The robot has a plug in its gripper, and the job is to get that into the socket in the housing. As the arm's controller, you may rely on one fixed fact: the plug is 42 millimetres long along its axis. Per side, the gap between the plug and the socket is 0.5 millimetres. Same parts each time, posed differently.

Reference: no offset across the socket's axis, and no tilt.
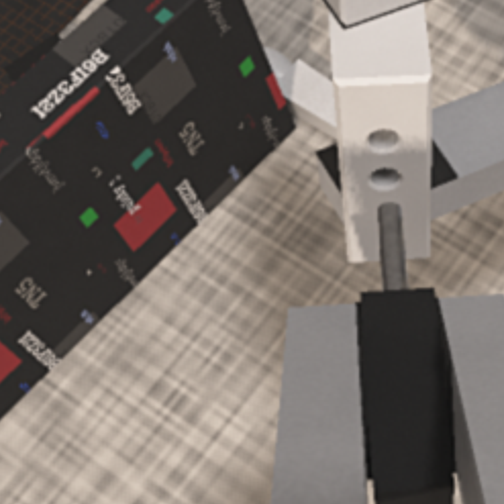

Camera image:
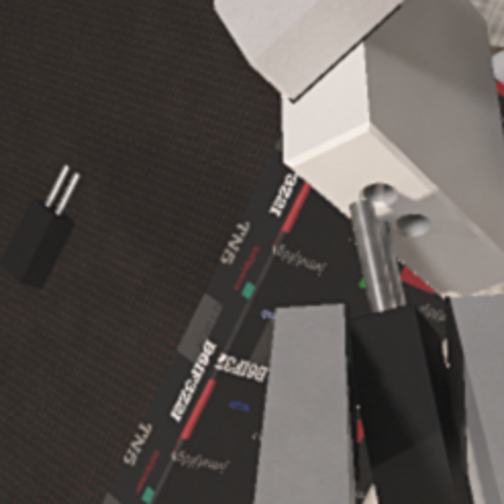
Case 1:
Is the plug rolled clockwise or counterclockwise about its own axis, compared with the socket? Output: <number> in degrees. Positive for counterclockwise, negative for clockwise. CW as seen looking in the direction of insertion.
-18
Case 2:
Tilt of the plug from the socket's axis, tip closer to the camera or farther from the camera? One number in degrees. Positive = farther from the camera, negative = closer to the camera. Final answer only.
-16
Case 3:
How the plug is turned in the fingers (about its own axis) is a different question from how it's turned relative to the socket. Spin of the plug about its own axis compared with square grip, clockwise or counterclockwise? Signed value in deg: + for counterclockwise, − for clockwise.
13
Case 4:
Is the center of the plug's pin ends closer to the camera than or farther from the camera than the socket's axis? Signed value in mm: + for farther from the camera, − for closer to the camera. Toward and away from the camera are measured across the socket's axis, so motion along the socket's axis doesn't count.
-1.8
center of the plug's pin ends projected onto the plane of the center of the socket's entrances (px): [368, 203]

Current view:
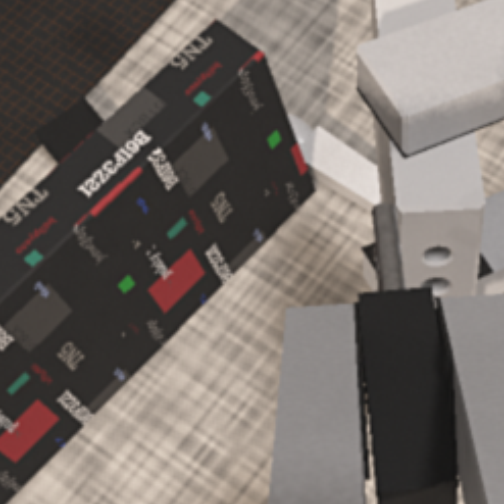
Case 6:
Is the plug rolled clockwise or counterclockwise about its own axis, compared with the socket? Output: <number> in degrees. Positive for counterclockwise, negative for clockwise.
1
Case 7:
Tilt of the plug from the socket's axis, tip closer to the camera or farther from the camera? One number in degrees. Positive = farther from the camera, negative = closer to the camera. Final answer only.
0
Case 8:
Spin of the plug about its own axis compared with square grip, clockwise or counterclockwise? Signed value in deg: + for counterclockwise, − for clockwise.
0
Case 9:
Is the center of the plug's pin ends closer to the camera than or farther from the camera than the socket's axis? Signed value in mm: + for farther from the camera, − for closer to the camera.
-22.5
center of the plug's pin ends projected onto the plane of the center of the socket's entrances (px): [380, 182]
